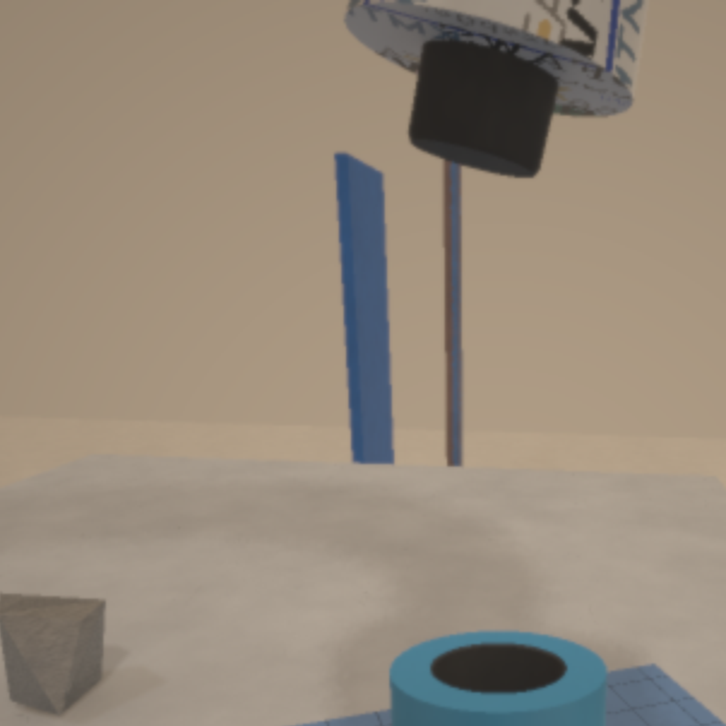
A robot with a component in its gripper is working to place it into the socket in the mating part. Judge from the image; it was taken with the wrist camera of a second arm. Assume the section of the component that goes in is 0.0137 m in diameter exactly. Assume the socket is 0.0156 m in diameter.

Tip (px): (473, 159)
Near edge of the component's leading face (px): (470, 148)
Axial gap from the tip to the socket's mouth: 54.7 mm
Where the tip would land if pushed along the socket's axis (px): (477, 663)
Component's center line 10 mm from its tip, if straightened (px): (472, 46)
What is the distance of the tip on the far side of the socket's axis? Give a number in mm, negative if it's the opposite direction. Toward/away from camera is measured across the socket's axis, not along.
1.0
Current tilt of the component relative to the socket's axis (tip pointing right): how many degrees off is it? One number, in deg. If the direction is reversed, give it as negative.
-13
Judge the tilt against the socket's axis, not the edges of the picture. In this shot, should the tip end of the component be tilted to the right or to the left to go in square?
It should be tilted to the right.
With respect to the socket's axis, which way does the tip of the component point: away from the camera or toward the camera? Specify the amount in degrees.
Away, 6°
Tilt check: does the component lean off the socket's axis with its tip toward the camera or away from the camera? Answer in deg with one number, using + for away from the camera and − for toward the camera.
6
